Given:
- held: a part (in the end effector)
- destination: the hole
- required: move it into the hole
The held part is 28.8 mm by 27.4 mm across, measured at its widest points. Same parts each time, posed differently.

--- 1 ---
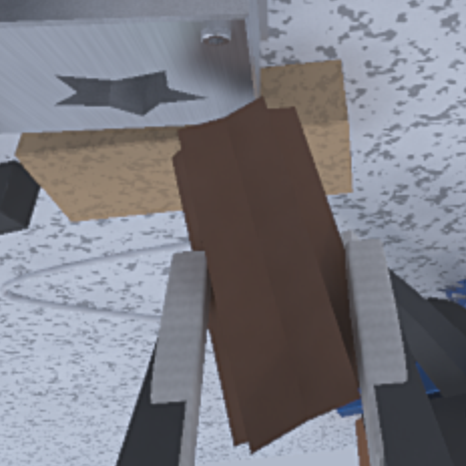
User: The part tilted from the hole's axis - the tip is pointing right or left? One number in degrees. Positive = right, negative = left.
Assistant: -17.2
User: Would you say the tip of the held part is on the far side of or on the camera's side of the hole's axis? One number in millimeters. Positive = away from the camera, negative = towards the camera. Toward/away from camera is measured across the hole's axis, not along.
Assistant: 5.9
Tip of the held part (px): [230, 126]

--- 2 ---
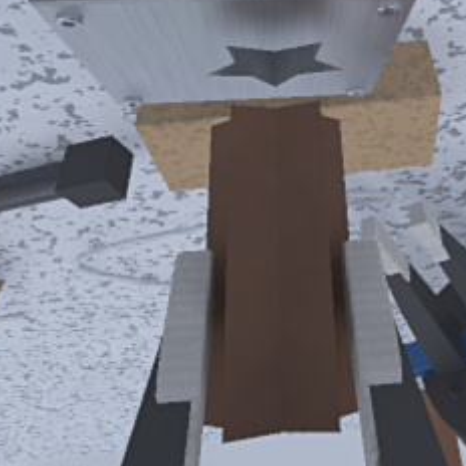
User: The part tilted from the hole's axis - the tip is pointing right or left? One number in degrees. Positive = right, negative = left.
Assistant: 0.0
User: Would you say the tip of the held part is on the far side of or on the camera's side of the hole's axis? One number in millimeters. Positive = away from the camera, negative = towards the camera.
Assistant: 0.0
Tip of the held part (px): [275, 117]

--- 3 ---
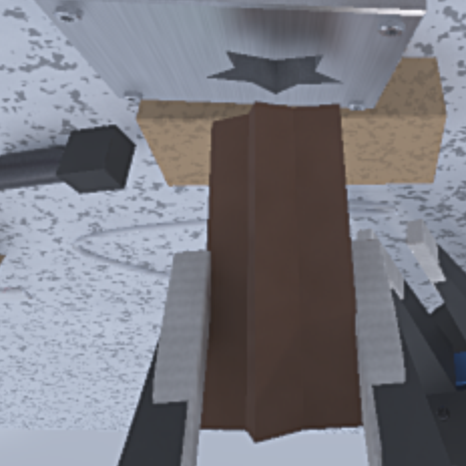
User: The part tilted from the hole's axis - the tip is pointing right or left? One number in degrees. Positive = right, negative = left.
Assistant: -4.8
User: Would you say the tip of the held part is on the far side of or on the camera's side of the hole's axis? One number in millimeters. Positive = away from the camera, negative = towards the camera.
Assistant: 0.9
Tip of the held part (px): [281, 117]

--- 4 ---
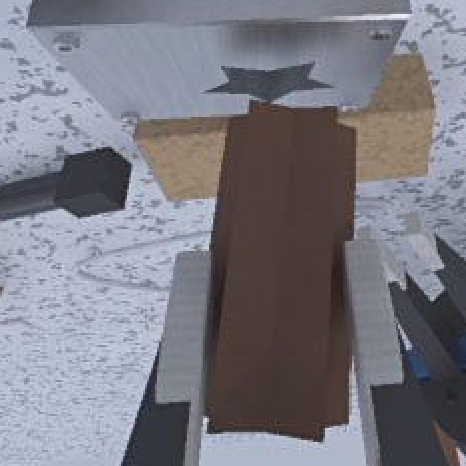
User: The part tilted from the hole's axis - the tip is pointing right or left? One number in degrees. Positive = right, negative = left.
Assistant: 7.3
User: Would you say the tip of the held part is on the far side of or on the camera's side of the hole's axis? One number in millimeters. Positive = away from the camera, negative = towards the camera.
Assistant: -4.6
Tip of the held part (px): [292, 117]

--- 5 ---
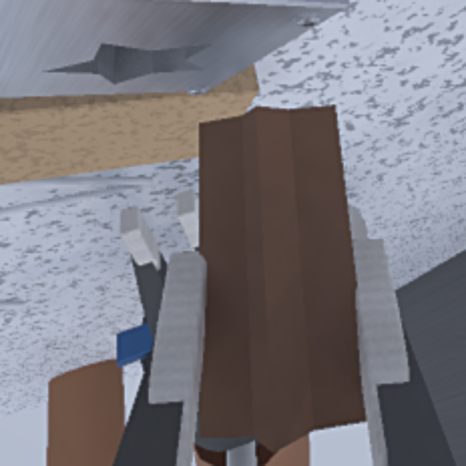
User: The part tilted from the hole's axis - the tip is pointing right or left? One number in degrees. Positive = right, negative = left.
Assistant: 2.2
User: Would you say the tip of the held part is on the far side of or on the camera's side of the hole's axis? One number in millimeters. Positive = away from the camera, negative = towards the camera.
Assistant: 10.5
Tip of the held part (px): [271, 117]

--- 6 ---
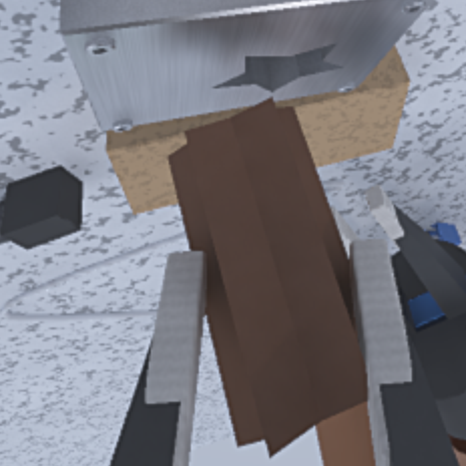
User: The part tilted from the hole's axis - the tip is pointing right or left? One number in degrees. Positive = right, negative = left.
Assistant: -9.7
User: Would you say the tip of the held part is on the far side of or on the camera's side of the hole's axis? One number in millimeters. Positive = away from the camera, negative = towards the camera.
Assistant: -2.4
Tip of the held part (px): [231, 126]

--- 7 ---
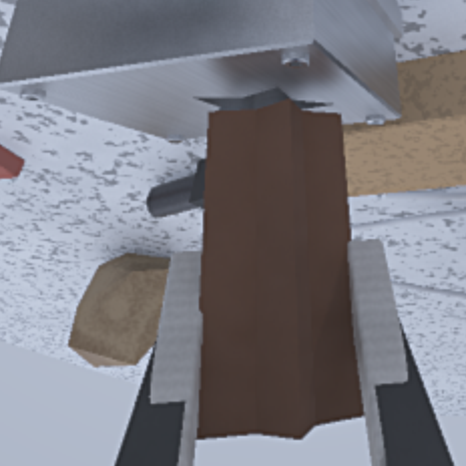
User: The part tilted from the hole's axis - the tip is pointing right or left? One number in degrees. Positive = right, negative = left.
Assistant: -2.1
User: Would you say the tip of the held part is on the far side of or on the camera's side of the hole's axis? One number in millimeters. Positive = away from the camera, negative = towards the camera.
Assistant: -6.0
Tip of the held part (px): [271, 117]

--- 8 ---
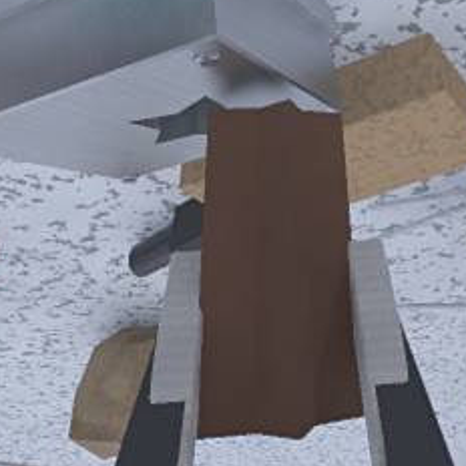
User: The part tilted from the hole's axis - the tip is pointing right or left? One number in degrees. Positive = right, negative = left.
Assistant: 6.4
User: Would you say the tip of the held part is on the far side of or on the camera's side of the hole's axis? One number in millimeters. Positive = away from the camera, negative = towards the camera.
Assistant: -11.9
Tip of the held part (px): [271, 117]
